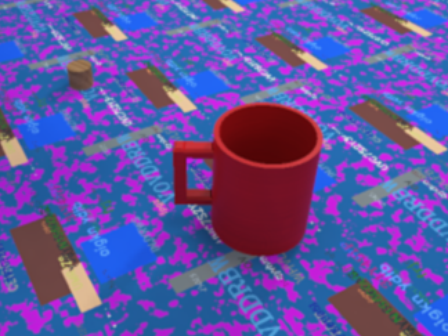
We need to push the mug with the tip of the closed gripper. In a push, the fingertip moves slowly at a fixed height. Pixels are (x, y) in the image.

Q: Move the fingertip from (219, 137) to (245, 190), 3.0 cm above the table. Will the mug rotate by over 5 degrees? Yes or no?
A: Yes
